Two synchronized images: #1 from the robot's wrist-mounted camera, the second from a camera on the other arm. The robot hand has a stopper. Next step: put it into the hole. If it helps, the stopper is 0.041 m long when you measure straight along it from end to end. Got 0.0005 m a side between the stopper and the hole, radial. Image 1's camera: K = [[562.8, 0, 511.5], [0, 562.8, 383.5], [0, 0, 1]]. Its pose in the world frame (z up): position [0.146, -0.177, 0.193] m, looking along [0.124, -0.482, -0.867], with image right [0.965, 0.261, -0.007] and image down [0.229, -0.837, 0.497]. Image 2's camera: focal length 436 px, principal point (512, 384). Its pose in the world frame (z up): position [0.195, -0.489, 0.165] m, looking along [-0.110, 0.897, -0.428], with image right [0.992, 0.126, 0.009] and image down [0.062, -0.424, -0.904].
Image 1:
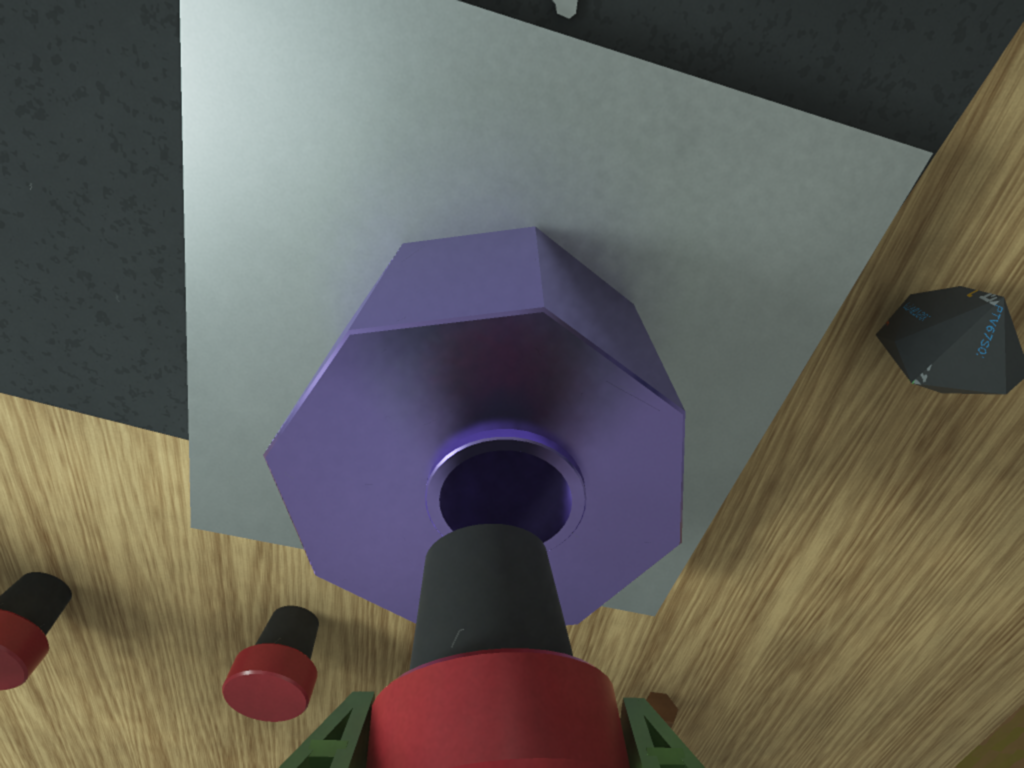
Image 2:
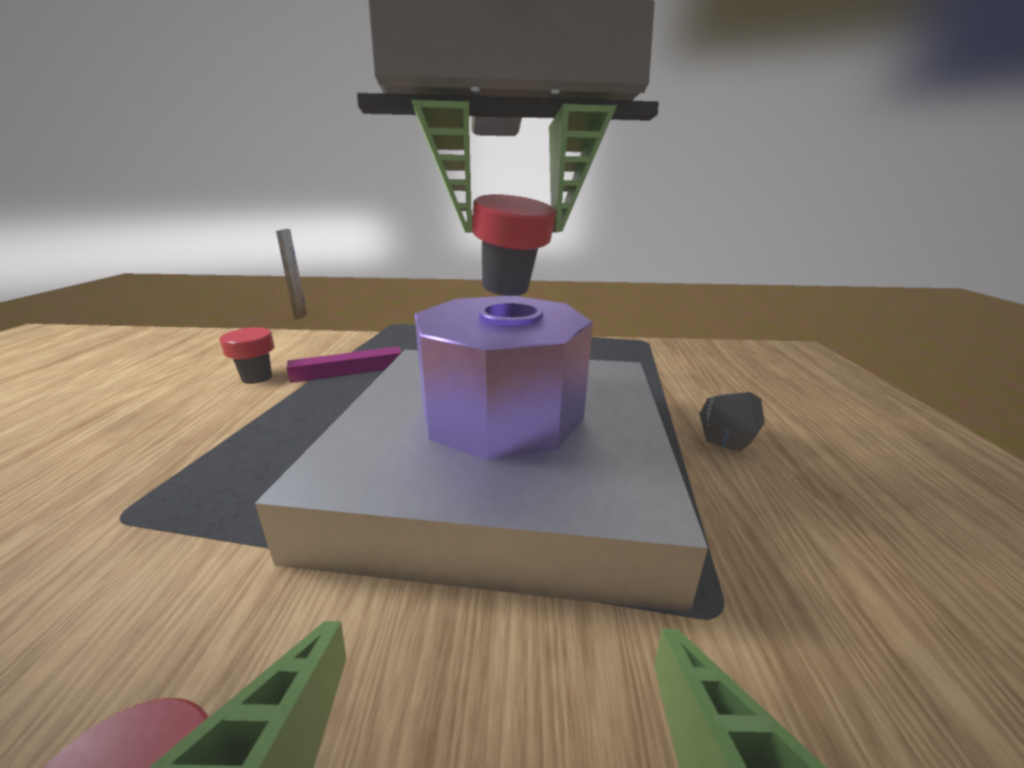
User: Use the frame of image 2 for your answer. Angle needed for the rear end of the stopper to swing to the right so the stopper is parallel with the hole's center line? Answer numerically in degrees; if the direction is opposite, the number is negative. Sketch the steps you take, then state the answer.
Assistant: Leading end at (505, 286)
30 mm back along its center line: (512, 228)
If it were straight, that would be at (505, 225)
The difference has a component of 6.9 px to the right
At about 2.04 px/mm, that's 6.9 / 2.04 = 3.4 mm
Its rear end leans asin(3.4 / 30) = 7° that way, so its leading end points to the left
Final answer: -7
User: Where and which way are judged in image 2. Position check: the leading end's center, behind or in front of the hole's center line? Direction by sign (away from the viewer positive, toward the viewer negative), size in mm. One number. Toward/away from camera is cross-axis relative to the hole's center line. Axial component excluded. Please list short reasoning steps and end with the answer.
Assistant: Image 2: leading end at (505, 286), hole at (511, 310)
Image 1: leading end at (486, 560), hole at (505, 503)
Let g be the gap along the axis, d the offset away from image 2's camera, and s the offset to the right in image 2
s ≈ -3.2 mm
In image 2 it looks 12.2 mm out along the axis: 0.96 g + 0.27 d = 12.2
In image 1 it looks 11.2 mm out along the axis: 0.67 g - 0.74 d + 0.08 s = 11.2
Solving: g = 13.6 mm, d = -3.2 mm
Final answer: -3.2
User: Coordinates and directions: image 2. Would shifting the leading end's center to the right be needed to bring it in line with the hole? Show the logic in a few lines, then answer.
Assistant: Leading end at (505, 286), hole at (511, 310)
Gap along the axis ≈ 13.6 mm
Pushed straight in, it lands at (505, 311)
Its miss has a component of 5.9 px to the left
Scale that way ≈ 1.84 px/mm
Offset = 5.9 / 1.84 = 3.2 mm
Final answer: yes
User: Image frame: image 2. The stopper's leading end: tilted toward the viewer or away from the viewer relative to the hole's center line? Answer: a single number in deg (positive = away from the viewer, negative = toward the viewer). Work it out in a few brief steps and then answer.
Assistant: If it were straight, the stopper would be seen about 77° from end-on
It's seen about 68° from end-on
Its rear end leans 77 - 68 = 9° toward the viewer, so its leading end points away from the viewer
Final answer: +9
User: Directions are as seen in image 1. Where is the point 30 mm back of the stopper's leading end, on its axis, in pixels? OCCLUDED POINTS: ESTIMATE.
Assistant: (495, 726)
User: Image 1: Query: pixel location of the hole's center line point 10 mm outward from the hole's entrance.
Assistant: (504, 537)
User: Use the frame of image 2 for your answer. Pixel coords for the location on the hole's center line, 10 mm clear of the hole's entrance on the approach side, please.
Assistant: (511, 291)
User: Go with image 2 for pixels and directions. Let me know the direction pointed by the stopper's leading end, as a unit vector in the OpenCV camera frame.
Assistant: [-0.12, 0.81, 0.57]
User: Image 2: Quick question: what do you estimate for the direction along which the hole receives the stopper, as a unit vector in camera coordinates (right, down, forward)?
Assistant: [-0.01, 0.90, 0.43]
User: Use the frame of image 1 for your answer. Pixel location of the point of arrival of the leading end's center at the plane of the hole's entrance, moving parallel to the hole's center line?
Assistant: (489, 513)
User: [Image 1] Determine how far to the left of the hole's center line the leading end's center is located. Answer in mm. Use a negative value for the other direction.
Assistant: +3.5
